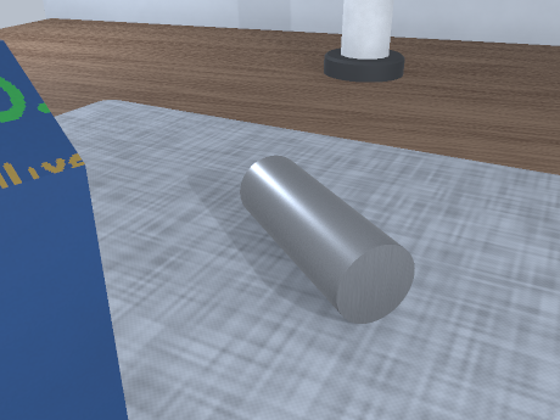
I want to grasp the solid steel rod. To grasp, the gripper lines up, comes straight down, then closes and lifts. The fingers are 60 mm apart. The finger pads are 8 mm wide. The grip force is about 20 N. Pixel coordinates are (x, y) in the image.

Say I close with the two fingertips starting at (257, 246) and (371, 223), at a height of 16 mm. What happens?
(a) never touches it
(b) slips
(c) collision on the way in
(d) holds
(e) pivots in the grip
d
